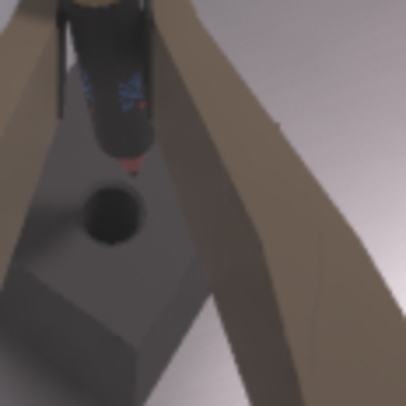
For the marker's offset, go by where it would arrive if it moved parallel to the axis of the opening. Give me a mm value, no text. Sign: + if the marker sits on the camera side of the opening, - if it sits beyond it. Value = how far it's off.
-4
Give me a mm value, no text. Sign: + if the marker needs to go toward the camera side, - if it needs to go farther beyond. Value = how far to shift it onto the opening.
4
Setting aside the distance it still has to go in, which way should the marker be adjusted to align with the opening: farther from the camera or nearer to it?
Nearer
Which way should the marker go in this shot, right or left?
It should go left.
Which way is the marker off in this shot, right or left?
It's off to the right.
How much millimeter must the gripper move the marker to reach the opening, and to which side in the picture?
5 mm to the left
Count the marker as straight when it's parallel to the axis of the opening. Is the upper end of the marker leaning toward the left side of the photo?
Yes
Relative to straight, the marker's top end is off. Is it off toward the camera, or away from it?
toward
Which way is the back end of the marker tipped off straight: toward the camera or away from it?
The back end is tipped toward the camera.
